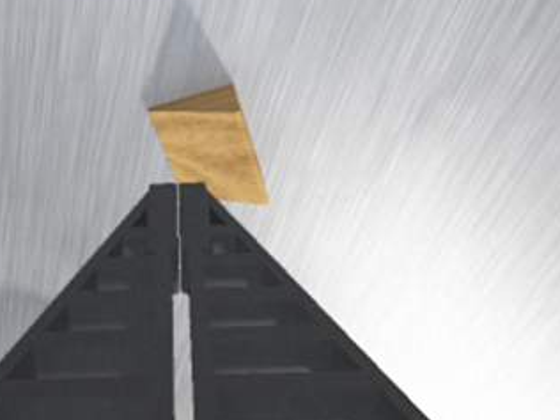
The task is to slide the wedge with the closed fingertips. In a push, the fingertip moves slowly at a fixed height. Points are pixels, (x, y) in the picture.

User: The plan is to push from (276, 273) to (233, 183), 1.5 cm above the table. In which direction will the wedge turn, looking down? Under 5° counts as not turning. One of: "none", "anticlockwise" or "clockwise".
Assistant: none

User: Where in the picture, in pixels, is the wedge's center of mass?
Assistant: (218, 148)

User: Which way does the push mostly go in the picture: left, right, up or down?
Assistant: up
